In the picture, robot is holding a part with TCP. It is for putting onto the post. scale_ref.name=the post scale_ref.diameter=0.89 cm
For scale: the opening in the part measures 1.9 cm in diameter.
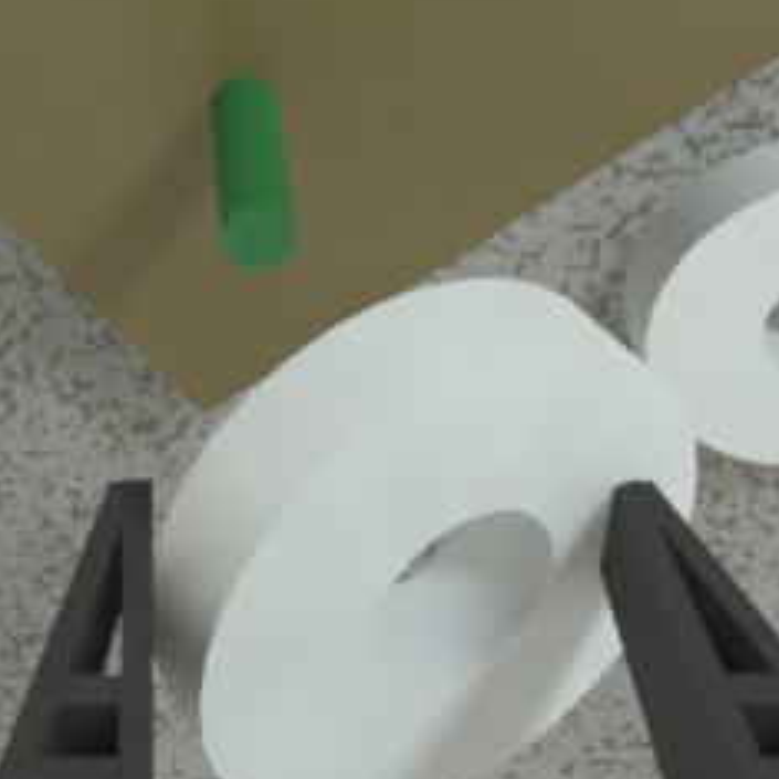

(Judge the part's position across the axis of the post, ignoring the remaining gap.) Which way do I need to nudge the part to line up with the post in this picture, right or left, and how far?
Left, 9.2 mm
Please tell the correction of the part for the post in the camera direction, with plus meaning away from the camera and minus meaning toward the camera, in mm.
-8.5 mm
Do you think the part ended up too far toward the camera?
No
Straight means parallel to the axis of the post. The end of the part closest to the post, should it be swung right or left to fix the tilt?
It should be swung right.
